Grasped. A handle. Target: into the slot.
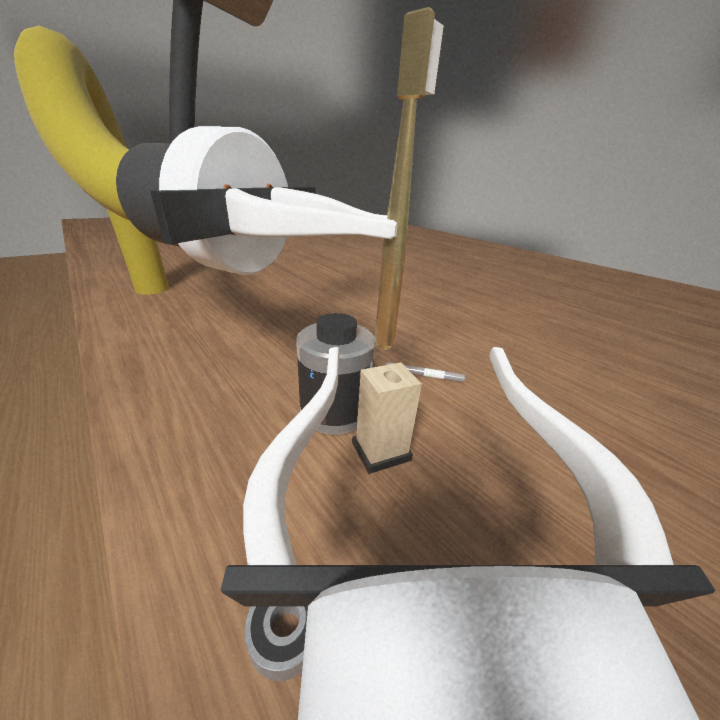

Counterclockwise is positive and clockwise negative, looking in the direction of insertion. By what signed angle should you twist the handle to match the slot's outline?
-26°

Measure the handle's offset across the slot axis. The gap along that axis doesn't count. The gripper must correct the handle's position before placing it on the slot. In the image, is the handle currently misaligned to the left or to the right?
To the left

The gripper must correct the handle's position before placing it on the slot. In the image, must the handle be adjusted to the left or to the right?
To the right

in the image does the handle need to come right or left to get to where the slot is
right

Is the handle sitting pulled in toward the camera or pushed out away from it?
Pushed out away from the camera, 1.8 mm.

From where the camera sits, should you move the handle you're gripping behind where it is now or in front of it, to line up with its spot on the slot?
In front

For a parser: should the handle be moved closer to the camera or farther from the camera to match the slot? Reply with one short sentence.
It should be moved closer to the camera.

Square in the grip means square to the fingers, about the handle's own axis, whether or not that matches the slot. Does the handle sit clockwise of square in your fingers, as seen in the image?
Yes
